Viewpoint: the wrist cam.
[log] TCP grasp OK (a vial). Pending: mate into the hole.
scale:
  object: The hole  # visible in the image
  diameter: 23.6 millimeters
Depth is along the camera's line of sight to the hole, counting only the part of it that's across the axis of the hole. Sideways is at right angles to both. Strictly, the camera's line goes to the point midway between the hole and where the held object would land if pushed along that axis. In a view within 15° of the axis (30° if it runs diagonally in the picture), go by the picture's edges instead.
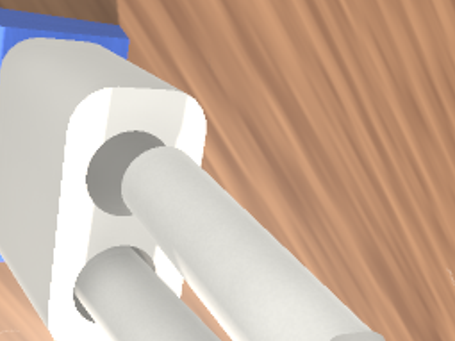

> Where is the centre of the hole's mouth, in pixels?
[130, 174]
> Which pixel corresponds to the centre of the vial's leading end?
[158, 180]
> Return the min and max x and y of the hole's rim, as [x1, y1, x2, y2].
[85, 130, 172, 216]
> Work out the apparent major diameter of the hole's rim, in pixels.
92 px
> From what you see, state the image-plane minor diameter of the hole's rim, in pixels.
79 px
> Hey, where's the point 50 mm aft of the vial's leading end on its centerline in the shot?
[252, 284]
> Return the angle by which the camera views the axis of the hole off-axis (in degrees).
30 deg
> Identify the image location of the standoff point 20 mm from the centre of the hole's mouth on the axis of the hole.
[162, 201]
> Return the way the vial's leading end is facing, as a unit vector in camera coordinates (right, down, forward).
[-0.54, -0.41, 0.74]
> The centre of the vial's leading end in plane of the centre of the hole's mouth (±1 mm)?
no
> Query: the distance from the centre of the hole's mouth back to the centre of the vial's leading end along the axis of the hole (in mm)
11 mm
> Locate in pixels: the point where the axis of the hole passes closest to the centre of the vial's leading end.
[147, 188]
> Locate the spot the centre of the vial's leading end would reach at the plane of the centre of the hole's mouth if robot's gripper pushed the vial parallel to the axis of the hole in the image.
[140, 166]
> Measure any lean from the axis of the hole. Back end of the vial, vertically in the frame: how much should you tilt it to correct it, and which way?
5°, up
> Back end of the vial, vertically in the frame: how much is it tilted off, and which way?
5°, down
